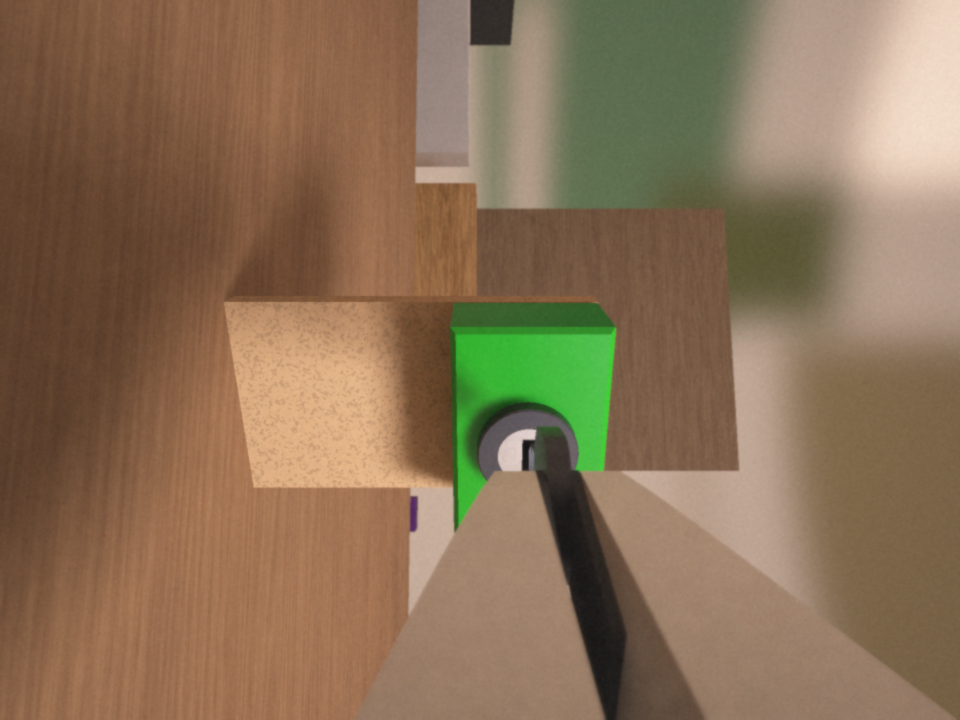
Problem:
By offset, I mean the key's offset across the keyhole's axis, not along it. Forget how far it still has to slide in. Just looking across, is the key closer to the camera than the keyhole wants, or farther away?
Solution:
closer
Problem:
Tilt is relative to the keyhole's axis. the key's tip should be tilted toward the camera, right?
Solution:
yes
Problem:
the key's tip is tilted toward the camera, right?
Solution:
no
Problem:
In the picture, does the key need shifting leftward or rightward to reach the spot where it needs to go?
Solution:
It needs shifting leftward.
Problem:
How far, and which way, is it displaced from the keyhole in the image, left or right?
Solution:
1.5 mm right
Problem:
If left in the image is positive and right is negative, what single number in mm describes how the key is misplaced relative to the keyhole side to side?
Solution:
-1.5 mm
